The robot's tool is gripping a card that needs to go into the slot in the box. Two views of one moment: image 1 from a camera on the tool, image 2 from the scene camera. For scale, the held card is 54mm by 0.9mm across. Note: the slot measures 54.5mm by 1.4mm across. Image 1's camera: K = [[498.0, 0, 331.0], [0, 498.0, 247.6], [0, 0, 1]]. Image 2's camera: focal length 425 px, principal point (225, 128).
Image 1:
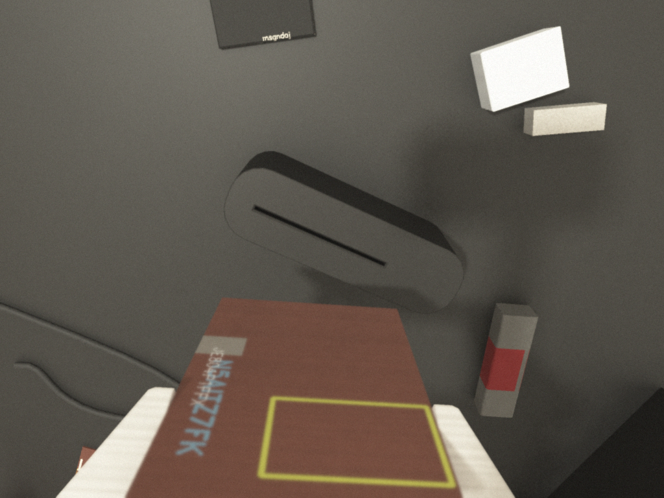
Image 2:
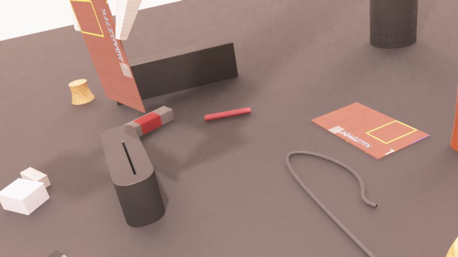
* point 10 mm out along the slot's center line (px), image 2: (124, 145)
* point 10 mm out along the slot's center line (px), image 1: (320, 246)
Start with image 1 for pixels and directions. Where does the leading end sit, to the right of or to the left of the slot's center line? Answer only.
left
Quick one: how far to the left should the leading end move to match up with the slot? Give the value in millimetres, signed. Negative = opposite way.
-2.5
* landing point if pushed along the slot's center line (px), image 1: (313, 256)
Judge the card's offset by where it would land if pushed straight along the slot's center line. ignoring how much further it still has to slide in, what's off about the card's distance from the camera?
it's too far
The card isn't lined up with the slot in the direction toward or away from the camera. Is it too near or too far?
Too far
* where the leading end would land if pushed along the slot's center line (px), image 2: (139, 152)
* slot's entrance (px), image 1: (321, 237)
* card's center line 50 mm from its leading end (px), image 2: (100, 36)
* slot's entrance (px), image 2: (128, 156)
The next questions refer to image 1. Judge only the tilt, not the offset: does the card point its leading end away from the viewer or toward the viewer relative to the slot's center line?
away
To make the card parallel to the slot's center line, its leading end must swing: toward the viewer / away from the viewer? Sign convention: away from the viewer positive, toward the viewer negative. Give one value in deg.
-3
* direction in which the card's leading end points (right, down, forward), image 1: [-0.02, -0.30, 0.96]
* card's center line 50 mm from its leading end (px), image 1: (305, 398)
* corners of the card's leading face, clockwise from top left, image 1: (226, 297), (392, 308), (392, 311), (226, 300)
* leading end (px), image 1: (310, 304)
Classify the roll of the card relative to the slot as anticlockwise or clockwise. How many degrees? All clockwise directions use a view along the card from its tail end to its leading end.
anticlockwise, 21 deg
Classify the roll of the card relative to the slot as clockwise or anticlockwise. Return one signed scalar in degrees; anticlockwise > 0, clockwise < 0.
21
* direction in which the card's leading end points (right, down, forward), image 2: [0.21, 0.85, 0.49]
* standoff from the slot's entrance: 40.0 mm
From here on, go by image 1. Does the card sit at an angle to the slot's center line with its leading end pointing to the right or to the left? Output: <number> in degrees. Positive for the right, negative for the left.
-1
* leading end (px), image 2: (124, 104)
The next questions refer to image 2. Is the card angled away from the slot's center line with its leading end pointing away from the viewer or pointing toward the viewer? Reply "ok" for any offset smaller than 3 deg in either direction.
ok
